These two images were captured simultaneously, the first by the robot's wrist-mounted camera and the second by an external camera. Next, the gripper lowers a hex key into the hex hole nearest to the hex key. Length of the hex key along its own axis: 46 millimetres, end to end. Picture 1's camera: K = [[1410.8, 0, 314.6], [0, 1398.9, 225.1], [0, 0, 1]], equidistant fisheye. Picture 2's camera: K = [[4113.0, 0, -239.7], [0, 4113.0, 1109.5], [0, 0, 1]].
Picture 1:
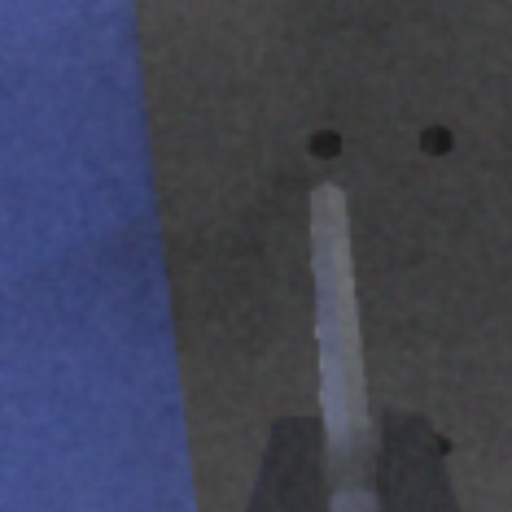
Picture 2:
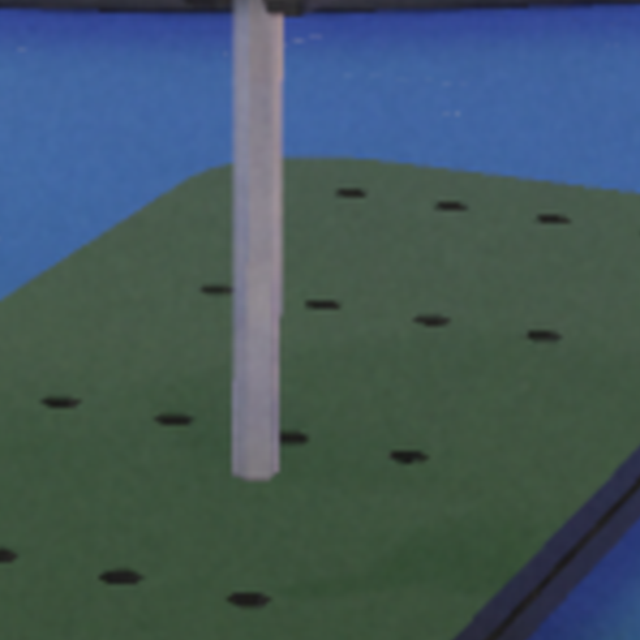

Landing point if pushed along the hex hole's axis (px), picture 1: (327, 149)
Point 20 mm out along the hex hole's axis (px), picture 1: (322, 250)
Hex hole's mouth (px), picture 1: (325, 144)
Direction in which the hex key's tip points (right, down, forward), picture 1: [-0.03, -0.50, 0.87]
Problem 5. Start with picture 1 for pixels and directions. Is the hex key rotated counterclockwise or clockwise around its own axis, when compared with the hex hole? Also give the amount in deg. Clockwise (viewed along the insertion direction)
Can't tell exactly from this view: somewhere between 12.0° clockwise and 19.0° counterclockwise. A closer look or another angle would help.
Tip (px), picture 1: (326, 199)
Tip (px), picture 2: (255, 475)
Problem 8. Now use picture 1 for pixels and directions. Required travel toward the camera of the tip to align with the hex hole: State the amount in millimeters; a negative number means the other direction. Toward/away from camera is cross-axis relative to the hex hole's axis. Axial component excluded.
0.5
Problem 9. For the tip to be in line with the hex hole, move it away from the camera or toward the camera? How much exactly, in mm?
0.5 mm toward
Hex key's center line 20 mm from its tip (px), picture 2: (257, 220)
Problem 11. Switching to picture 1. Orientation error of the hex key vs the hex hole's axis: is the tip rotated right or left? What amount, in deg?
3.0° left
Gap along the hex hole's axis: 10.0 mm
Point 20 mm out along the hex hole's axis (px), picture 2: (263, 353)
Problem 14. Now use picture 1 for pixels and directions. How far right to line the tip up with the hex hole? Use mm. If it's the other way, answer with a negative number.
-0.3
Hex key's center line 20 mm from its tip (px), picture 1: (337, 319)
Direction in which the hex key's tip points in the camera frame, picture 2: [0.05, 0.89, 0.45]
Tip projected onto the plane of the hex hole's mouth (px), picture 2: (248, 596)
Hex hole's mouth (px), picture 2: (248, 599)
